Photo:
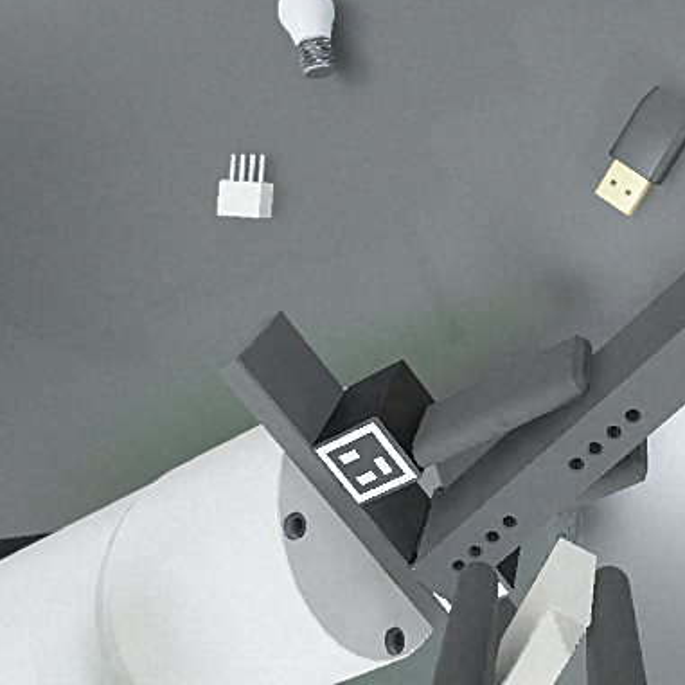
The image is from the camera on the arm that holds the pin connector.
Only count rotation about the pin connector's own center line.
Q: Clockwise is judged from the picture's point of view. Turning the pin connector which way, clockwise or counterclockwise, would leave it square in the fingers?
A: Counterclockwise
